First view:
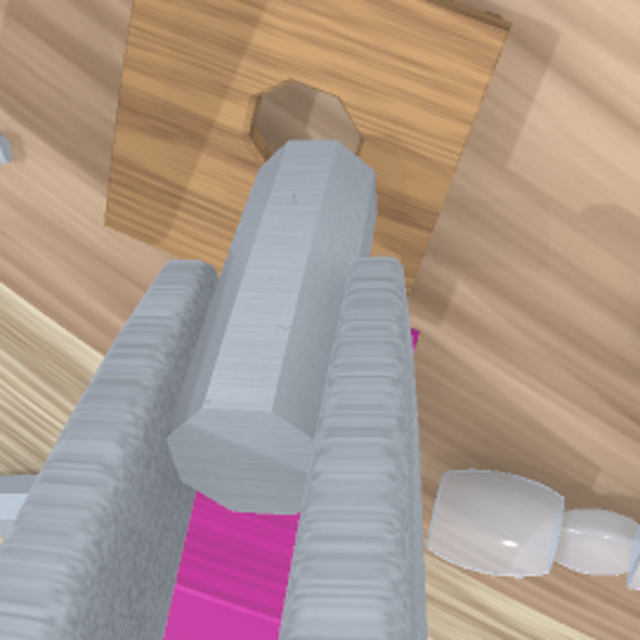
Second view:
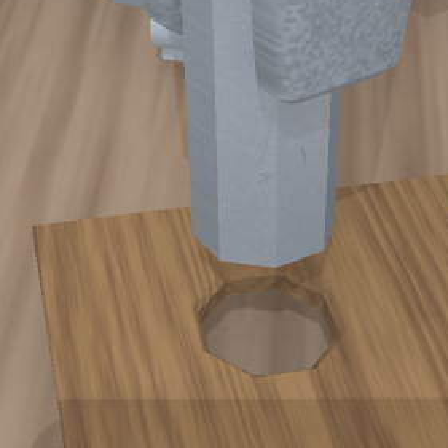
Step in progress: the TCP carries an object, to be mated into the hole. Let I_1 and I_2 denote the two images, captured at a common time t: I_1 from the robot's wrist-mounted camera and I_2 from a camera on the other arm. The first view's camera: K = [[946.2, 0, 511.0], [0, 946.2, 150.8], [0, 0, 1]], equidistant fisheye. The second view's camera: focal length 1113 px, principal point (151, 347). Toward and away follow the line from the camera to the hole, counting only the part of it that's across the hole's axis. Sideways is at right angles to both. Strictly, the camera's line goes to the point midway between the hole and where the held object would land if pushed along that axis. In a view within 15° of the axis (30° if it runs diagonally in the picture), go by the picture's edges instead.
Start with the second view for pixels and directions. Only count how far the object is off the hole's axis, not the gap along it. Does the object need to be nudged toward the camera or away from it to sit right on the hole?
Toward it

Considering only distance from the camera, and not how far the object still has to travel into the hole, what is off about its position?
It is too far from the camera

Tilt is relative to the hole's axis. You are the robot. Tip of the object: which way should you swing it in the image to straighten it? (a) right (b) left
b

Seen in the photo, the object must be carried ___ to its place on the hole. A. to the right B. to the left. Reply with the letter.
A

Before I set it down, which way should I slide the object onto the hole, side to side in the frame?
Right

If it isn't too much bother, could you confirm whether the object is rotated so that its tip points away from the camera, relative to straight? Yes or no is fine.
No
